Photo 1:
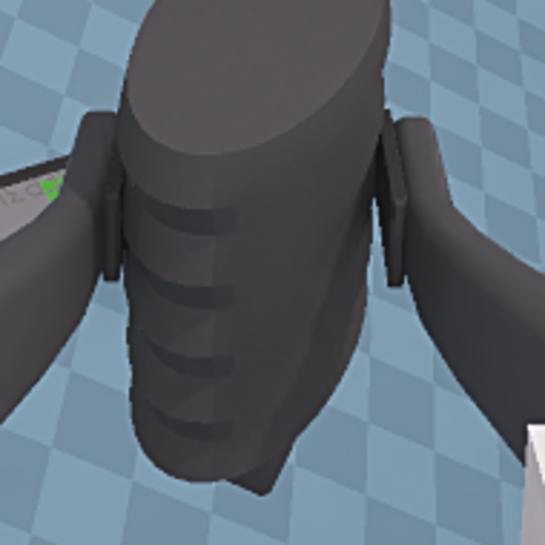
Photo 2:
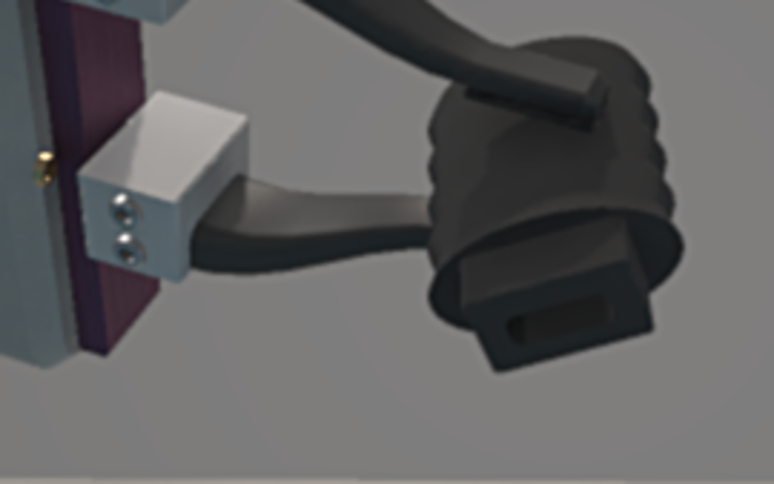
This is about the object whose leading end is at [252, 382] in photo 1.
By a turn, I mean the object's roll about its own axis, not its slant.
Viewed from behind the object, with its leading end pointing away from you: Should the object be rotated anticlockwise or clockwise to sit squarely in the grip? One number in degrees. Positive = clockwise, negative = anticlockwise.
-24.2

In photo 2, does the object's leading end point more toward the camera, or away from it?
Toward
